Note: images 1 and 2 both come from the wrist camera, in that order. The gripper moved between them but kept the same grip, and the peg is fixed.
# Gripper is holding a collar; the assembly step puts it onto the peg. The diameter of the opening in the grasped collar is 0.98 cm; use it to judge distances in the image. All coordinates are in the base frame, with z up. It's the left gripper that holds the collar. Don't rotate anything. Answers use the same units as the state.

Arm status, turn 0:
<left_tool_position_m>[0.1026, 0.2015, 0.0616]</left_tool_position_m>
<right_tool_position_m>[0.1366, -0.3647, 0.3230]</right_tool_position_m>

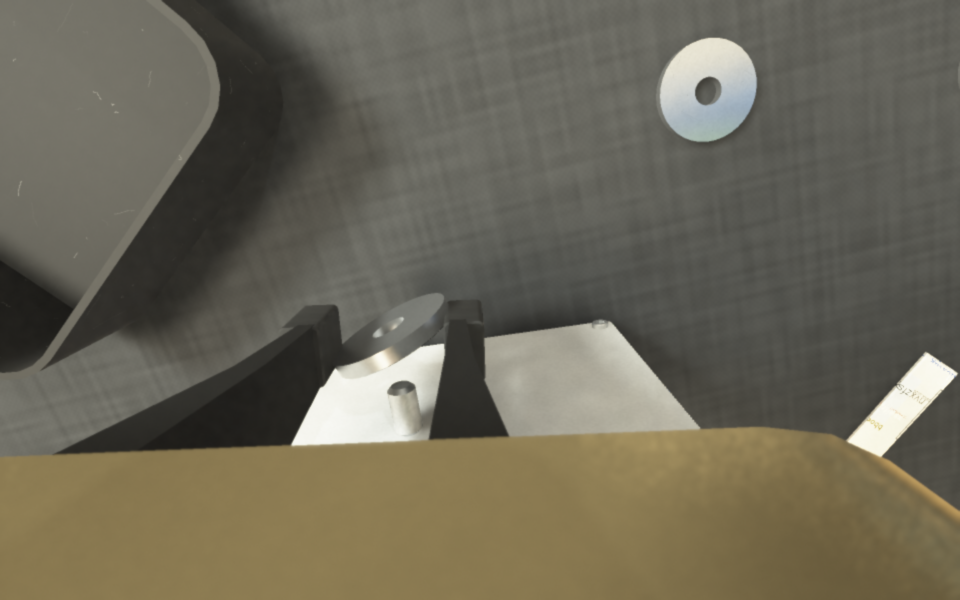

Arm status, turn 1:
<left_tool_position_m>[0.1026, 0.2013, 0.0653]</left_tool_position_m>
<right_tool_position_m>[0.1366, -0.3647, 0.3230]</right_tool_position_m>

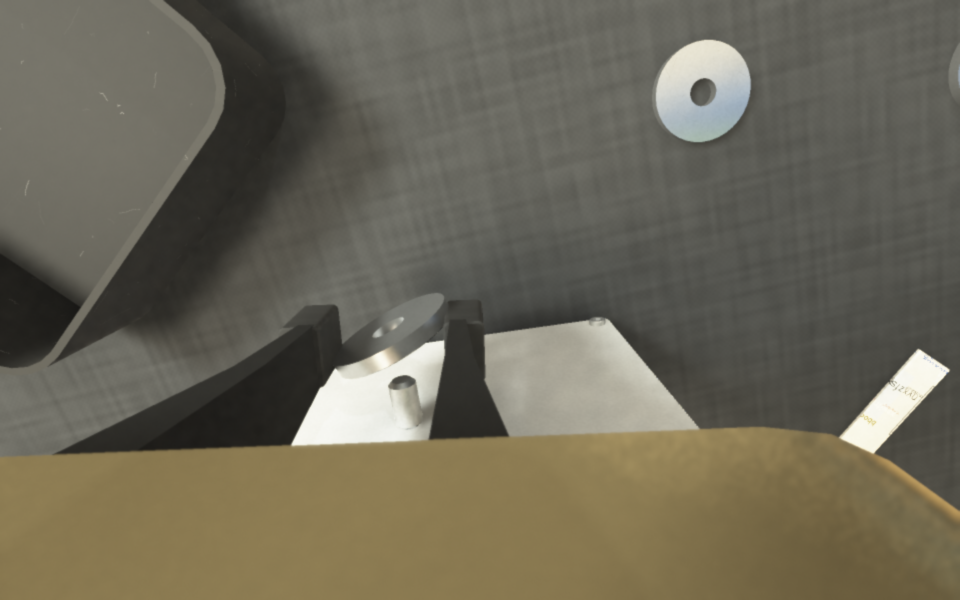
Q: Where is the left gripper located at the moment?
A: [0.1026, 0.2013, 0.0653]
